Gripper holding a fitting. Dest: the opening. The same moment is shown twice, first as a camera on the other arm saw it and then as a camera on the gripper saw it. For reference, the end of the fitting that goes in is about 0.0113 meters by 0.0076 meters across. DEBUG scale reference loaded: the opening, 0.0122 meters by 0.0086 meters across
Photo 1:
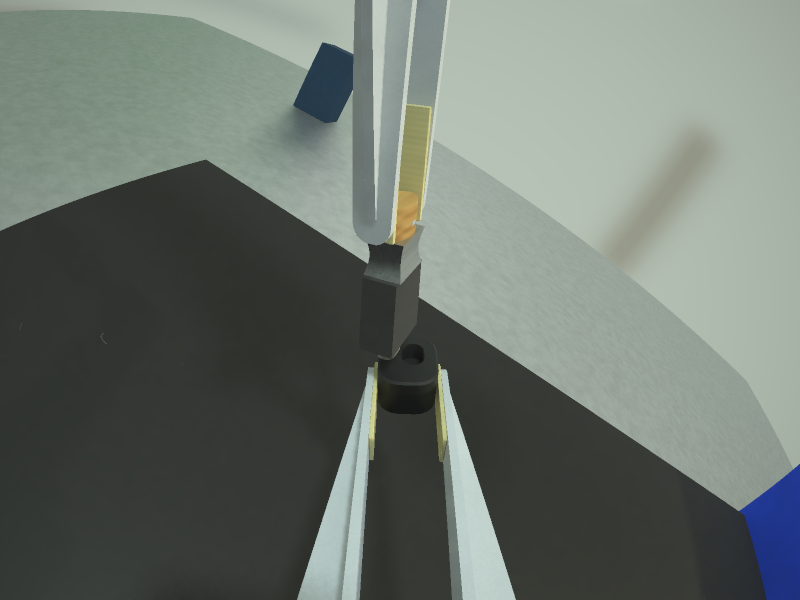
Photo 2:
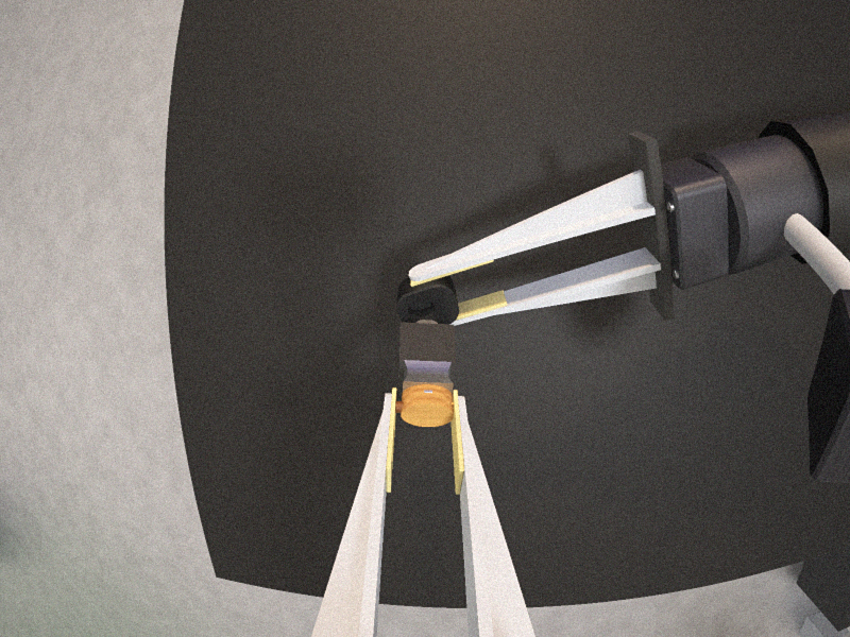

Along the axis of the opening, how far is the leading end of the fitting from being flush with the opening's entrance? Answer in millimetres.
0 mm

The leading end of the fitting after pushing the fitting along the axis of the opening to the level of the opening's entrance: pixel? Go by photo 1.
[387, 351]

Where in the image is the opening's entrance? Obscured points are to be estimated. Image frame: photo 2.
[421, 309]

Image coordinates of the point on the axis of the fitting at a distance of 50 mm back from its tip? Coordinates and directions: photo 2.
[427, 398]

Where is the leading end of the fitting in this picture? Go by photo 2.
[426, 326]

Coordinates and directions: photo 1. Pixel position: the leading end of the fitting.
[387, 350]

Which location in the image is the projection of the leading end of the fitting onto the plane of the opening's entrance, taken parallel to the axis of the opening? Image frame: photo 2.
[426, 326]

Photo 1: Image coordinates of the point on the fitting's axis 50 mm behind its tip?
[396, 227]

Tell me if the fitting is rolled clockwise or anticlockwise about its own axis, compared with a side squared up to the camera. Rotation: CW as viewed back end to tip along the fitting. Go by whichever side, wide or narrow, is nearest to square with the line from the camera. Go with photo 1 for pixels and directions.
clockwise

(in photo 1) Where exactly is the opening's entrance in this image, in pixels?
[412, 353]

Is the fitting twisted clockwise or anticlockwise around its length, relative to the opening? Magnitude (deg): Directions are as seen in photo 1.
clockwise, 23 degrees

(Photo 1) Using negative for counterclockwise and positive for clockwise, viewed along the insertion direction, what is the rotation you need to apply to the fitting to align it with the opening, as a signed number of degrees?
-23°

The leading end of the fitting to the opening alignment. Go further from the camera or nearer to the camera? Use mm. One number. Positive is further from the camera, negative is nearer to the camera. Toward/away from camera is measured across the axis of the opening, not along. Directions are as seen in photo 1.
-1

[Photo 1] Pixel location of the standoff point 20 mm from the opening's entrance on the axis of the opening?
[416, 310]

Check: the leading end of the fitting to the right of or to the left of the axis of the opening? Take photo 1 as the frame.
left

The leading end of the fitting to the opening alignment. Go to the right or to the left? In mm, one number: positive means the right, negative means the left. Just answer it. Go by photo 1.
9

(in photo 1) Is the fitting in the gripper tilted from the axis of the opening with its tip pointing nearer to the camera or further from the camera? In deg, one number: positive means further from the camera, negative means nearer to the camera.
-1
